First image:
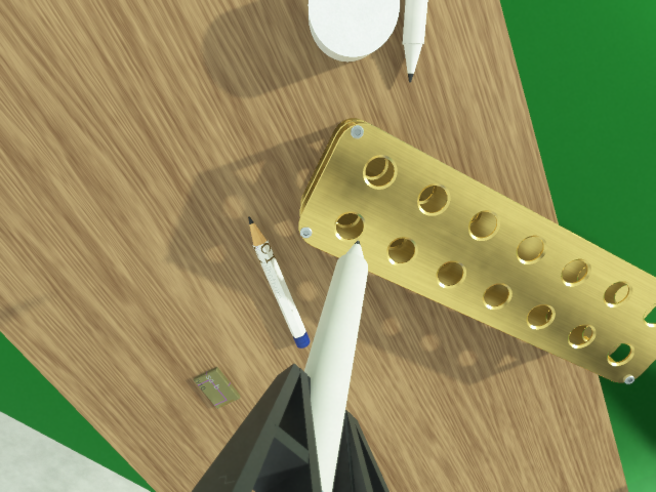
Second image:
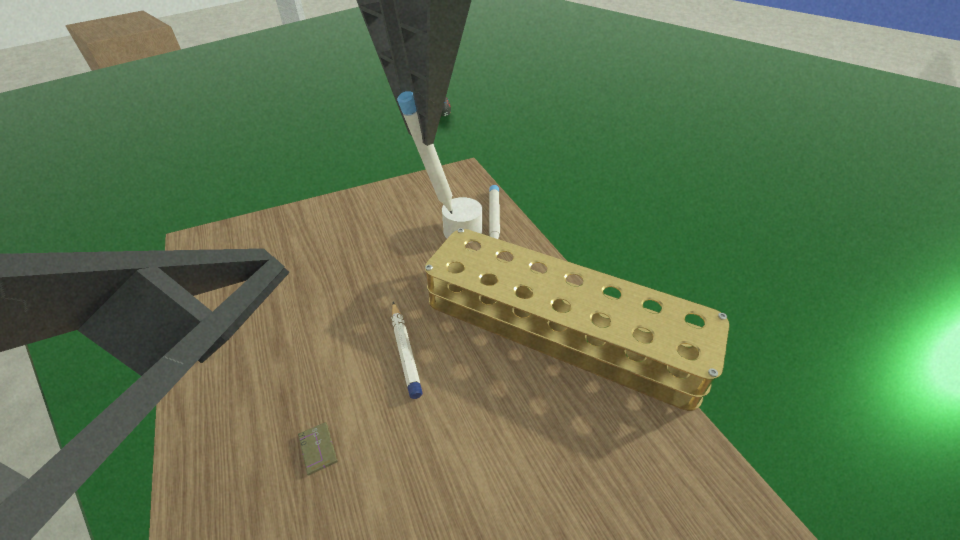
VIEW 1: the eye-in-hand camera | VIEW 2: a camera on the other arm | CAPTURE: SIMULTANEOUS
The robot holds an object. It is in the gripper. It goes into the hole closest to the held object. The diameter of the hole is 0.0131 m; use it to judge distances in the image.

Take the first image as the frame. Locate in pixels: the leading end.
(358, 241)

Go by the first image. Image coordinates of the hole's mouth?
(350, 227)

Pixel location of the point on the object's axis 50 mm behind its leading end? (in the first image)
(335, 341)

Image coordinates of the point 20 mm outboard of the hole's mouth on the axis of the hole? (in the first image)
(354, 242)

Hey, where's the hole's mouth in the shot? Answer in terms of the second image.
(455, 266)

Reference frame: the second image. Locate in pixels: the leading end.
(451, 213)

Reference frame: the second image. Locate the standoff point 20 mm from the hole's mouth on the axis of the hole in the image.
(454, 247)

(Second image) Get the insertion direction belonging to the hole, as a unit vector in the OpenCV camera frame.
[0.01, 0.72, 0.69]

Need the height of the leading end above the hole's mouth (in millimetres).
43.7 mm

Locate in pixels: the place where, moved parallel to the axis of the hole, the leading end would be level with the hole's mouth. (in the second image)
(454, 258)

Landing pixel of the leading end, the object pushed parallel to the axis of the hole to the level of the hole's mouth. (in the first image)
(347, 207)

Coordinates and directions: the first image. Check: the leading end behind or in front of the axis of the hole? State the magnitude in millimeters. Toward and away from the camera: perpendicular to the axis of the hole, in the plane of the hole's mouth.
in front, 9.6 mm

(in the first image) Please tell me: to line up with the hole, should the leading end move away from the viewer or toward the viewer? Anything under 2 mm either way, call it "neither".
away

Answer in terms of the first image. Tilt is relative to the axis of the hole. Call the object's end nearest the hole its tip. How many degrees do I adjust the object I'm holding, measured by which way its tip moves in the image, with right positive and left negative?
-15°

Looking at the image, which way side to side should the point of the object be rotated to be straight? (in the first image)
Left

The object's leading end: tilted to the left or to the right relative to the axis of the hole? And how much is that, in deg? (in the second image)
right, 13°

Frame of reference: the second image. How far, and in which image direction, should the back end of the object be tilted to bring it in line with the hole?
13° to the right

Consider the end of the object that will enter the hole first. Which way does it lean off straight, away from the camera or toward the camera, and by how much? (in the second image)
Away from the camera, 7°
